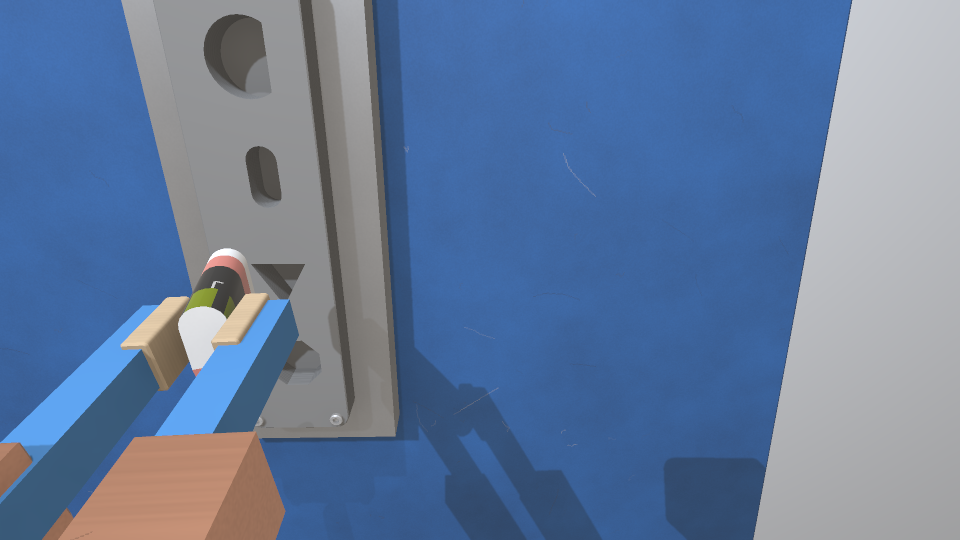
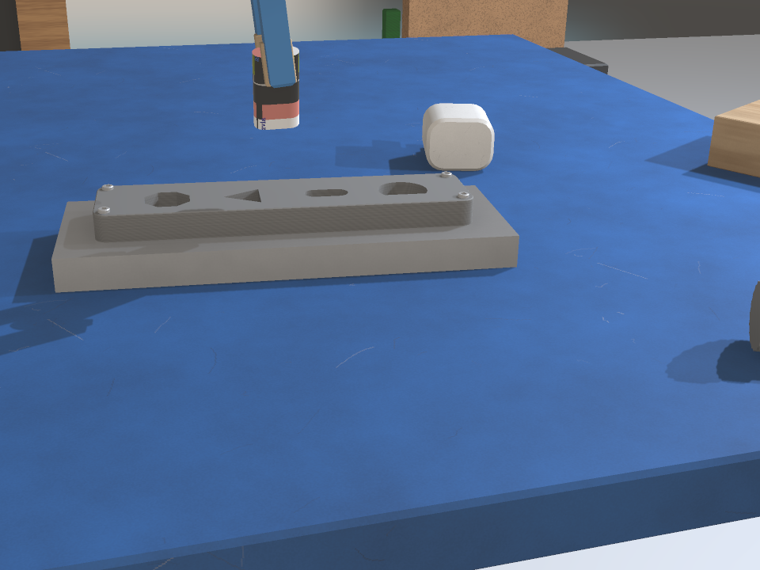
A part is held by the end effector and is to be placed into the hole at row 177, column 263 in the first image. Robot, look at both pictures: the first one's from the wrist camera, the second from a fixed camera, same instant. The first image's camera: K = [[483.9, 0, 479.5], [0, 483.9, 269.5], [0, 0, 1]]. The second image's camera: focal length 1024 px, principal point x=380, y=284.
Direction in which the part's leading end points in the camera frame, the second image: [-0.05, 0.78, 0.63]
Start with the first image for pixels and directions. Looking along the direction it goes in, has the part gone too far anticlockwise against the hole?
Yes
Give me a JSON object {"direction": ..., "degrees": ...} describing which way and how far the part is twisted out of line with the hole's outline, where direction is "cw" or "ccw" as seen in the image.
{"direction": "ccw", "degrees": 3}
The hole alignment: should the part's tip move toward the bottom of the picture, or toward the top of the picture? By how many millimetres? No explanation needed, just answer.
25.0 mm up
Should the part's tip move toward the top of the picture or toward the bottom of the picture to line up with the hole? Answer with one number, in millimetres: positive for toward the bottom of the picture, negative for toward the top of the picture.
-25.0
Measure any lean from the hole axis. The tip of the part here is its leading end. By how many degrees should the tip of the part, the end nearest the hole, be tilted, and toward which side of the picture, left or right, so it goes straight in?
16° to the right
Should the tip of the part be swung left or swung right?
It should be swung right.
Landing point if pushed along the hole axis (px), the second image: x=278, y=195
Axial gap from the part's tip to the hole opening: 37.6 mm
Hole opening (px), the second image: x=326, y=192
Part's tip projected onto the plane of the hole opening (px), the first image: x=275, y=241
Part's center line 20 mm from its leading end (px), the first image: x=222, y=310
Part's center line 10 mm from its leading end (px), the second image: x=276, y=105
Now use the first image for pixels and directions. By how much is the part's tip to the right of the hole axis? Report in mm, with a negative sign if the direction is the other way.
0.0
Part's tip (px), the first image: x=233, y=281
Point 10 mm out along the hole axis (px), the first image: x=253, y=184
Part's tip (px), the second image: x=276, y=123
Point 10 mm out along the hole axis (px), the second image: x=326, y=174
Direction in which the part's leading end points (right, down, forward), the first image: [-0.30, -0.39, 0.87]
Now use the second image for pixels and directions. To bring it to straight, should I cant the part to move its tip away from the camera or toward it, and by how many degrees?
Tip toward the camera, 16°
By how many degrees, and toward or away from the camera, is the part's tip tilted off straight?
16 degrees, away from the camera.
